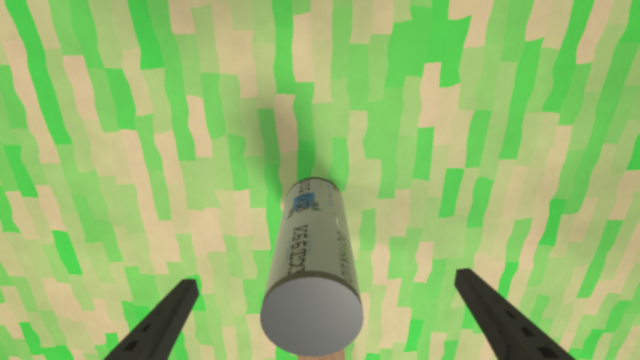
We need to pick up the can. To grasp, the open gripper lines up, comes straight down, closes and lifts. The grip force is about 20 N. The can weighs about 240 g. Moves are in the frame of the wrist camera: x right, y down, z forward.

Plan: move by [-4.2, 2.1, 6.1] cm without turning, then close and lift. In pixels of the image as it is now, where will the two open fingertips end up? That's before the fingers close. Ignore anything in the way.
[168, 286] and [341, 280]

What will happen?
A finger hits the can on the way in.

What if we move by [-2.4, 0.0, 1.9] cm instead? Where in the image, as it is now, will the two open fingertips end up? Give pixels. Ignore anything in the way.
[164, 271] and [387, 263]

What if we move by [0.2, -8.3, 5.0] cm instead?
[235, 112] and [419, 105]

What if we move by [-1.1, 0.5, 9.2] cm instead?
[233, 249] and [382, 243]

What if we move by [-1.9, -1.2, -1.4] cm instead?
[131, 267] and [420, 256]
